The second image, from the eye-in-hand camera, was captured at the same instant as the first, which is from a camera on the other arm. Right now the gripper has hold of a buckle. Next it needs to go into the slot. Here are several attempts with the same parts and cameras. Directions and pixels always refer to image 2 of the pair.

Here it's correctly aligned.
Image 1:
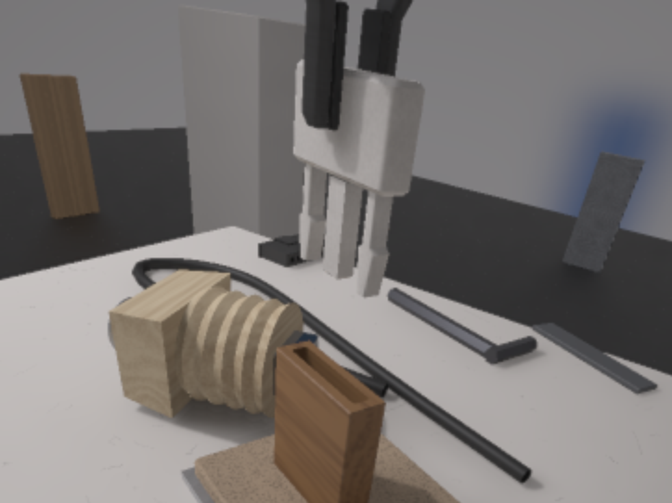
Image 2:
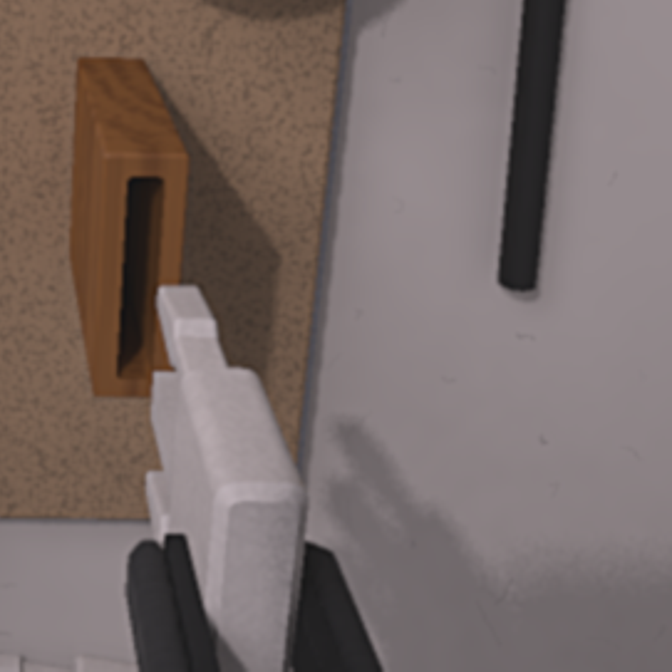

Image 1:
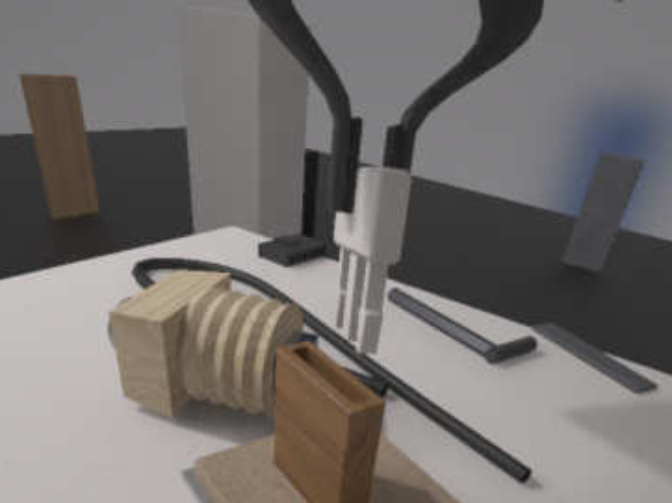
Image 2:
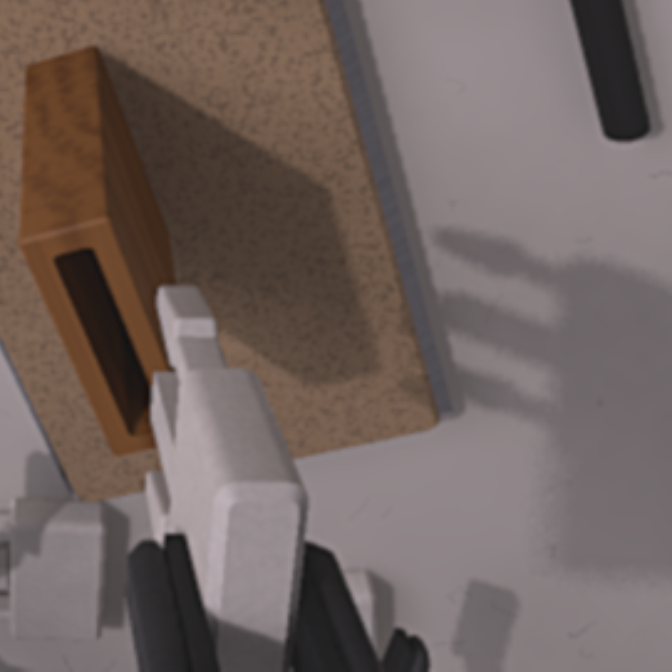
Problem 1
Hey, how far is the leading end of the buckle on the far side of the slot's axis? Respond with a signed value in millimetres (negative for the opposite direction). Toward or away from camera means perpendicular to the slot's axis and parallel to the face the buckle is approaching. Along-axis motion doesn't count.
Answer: -0.9
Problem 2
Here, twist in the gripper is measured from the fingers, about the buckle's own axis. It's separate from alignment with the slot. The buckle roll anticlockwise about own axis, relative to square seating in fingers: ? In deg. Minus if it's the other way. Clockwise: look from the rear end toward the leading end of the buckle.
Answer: 0
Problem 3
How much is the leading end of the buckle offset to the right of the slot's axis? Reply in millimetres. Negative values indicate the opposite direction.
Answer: +6.3
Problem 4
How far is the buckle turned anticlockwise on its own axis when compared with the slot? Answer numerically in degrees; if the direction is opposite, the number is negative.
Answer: -21
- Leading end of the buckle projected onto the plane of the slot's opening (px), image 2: (164, 337)

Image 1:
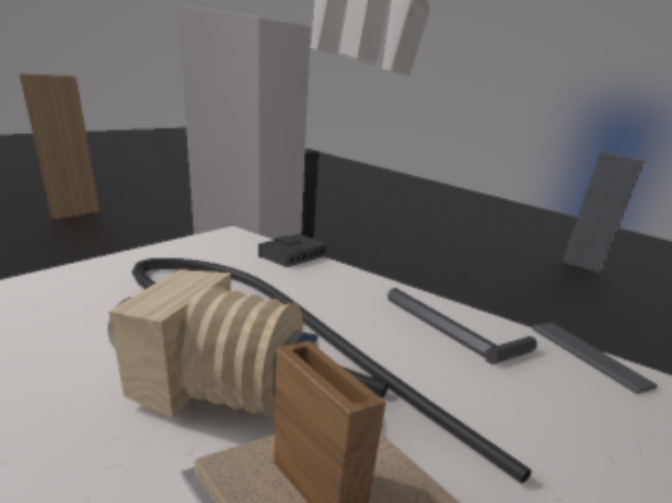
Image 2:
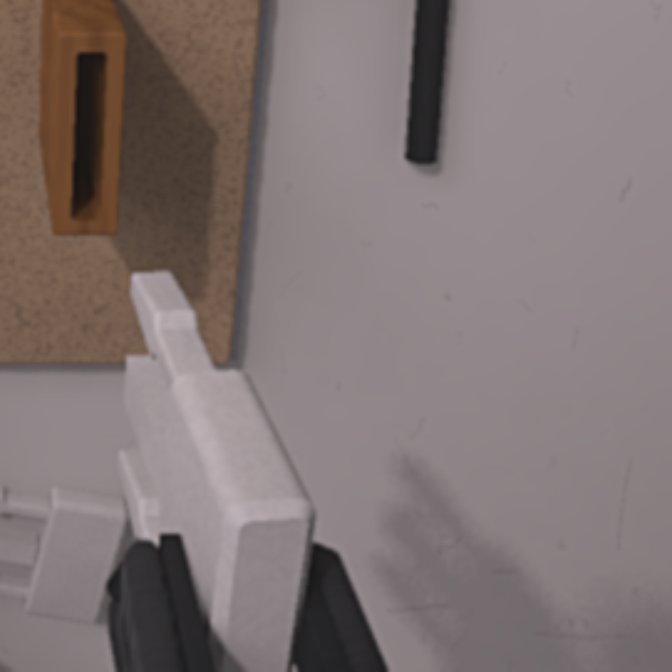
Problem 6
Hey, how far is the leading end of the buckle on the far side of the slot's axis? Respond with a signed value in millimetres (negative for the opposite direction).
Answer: -0.1
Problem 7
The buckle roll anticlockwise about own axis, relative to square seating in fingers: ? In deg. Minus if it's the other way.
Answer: 0
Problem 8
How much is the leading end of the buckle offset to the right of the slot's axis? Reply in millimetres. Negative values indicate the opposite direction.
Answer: 0.0
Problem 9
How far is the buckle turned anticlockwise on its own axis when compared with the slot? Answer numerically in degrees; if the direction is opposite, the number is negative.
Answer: 0
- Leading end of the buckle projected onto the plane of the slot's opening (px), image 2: (88, 137)
